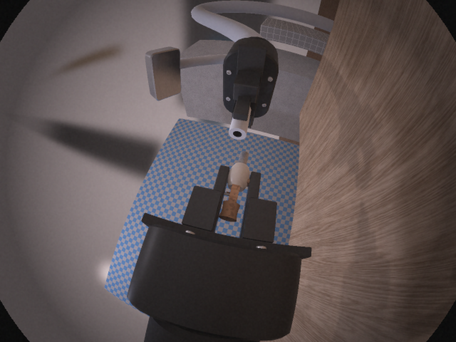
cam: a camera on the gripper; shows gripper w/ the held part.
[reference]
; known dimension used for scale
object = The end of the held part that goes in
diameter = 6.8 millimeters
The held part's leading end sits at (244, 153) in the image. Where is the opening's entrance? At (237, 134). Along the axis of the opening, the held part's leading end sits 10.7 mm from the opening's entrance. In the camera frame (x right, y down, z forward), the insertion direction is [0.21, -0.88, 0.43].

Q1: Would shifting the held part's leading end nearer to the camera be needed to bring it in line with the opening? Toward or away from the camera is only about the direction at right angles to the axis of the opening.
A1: Yes

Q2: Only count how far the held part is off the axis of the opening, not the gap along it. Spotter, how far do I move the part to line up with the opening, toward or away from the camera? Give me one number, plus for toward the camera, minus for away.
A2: +9 mm
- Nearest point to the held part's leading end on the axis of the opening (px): (234, 145)

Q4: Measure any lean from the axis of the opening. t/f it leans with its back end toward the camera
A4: true

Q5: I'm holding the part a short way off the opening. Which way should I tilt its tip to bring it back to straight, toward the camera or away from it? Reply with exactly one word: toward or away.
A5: toward
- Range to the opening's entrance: 12.6 cm
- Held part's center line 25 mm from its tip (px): (237, 181)

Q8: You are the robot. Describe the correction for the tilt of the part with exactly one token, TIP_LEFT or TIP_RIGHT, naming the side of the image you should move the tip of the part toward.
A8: TIP_LEFT

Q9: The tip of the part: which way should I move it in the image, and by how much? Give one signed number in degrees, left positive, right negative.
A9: 3°
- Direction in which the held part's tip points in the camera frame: [0.25, -0.83, 0.50]
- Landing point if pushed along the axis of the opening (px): (246, 142)
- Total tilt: 5°
